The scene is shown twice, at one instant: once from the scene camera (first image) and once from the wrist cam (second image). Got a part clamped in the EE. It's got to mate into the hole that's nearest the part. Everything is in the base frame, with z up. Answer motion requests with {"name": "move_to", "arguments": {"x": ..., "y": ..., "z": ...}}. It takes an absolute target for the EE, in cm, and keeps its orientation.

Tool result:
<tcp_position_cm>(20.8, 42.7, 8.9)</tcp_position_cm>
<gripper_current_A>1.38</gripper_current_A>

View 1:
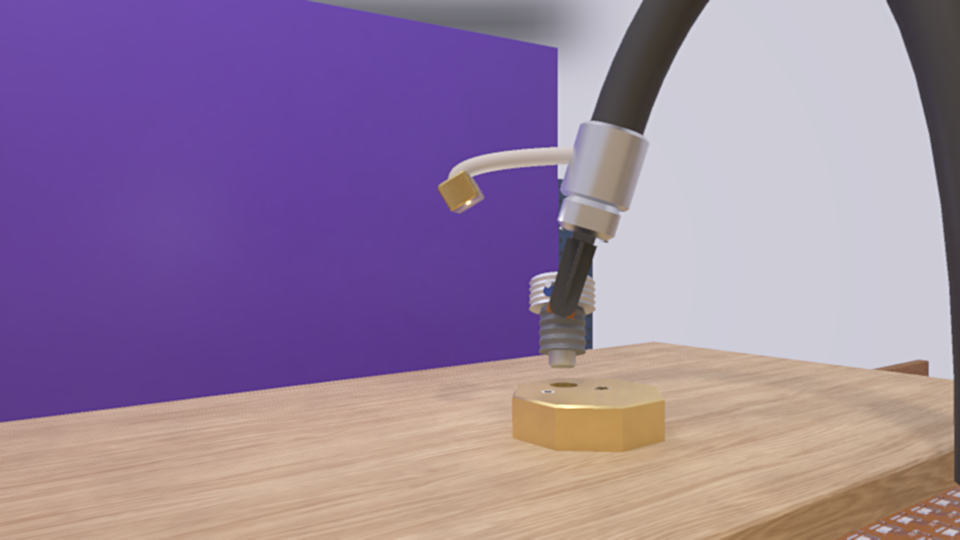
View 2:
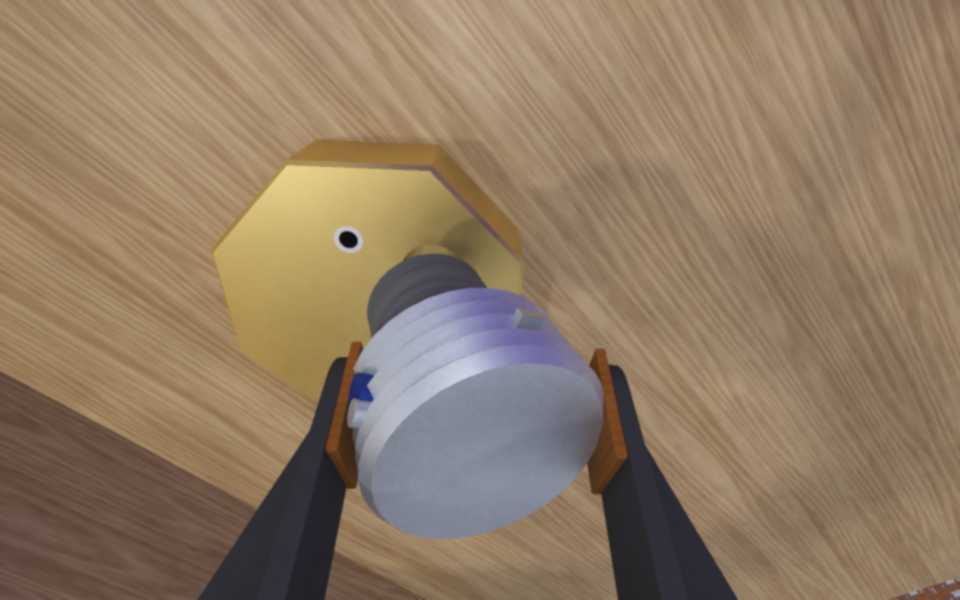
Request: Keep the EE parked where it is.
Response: {"name": "move_to", "arguments": {"x": 20.8, "y": 42.7, "z": 8.9}}
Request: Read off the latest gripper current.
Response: 1.38 A
